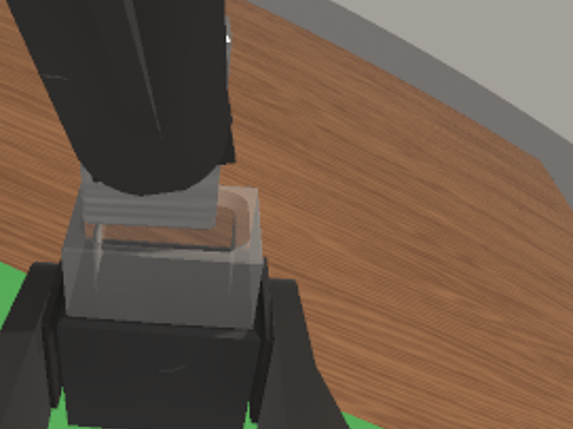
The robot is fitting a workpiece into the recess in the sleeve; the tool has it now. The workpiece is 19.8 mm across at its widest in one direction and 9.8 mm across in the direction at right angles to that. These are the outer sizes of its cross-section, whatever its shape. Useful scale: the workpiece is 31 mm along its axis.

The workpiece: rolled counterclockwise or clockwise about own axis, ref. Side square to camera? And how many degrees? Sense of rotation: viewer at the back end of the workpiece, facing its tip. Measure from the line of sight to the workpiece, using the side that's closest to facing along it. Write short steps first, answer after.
Across its tip, its midline runs from [91, 208] to [208, 213]
Square to the camera, that would run from [91, 209] to [208, 212]
So it's rolled about 2° clockwise
Final answer: 2° clockwise
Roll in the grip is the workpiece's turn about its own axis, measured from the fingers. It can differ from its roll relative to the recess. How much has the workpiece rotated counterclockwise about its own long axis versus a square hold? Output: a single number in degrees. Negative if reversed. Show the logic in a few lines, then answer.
Across its tip, its midline runs from [91, 208] to [208, 213]
Square in the fingers, that would run from [91, 208] to [208, 213]
So it's rolled about 0°
Final answer: 0
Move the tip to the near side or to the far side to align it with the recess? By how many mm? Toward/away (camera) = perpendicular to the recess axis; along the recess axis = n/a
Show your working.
Tip at [150, 210], recess at [166, 215]
Gap along the axis ≈ 2.9 mm
Pushed straight in, it lands at [149, 225]
Its miss has a component of 11.2 px to the near side
Scale that way ≈ 3.79 px/mm
Offset = 11.2 / 3.79 = 3.0 mm
Final answer: 3.0 mm to the far side
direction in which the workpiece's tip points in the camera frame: [-0.04, 0.77, 0.64]
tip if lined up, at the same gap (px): [166, 200]
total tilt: 0°
